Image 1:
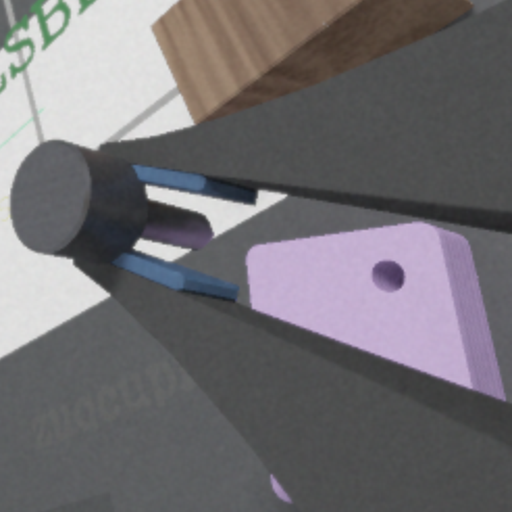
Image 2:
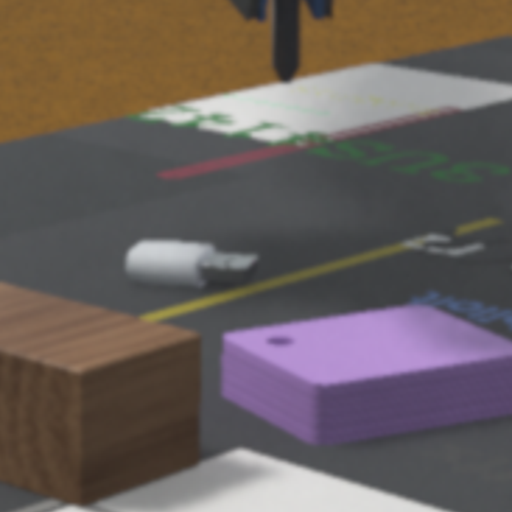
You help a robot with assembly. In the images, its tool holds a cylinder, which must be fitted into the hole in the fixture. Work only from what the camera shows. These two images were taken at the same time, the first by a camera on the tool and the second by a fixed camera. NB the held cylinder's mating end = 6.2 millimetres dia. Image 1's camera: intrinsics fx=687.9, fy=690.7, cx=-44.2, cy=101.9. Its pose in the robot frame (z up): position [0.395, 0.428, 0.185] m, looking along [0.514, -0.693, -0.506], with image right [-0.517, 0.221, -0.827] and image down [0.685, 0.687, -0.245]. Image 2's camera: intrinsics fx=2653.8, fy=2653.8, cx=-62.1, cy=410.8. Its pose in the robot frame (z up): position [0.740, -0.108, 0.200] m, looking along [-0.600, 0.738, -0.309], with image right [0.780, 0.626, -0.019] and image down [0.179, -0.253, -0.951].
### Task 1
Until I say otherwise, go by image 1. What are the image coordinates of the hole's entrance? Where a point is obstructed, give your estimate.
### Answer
[388, 275]

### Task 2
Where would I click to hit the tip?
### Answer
[208, 234]

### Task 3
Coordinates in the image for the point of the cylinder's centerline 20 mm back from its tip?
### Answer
[126, 214]

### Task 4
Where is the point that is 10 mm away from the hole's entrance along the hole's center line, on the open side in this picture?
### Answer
[362, 269]

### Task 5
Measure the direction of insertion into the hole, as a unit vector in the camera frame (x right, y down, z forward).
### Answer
[0.83, 0.25, 0.51]

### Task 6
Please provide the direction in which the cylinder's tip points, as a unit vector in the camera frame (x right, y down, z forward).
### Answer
[0.80, 0.25, 0.55]

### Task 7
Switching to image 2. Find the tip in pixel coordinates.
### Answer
[286, 82]

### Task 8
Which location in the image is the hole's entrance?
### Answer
[280, 341]

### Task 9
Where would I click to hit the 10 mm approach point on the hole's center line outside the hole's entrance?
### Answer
[281, 297]

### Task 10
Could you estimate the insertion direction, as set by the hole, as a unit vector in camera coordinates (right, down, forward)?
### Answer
[0.02, 0.95, 0.31]

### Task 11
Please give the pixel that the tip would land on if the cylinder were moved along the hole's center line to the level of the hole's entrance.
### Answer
[280, 341]

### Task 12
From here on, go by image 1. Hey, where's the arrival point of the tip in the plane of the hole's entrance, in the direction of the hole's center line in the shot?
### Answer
[388, 276]

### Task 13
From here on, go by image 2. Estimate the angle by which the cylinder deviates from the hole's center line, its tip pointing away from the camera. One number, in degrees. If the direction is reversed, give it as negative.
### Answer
-2.9

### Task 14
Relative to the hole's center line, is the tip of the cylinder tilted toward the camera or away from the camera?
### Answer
Toward

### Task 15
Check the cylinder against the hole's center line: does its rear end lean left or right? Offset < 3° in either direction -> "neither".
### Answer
neither

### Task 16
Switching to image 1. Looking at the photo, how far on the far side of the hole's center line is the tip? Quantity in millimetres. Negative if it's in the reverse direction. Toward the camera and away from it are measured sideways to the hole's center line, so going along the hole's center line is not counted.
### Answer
-0.1
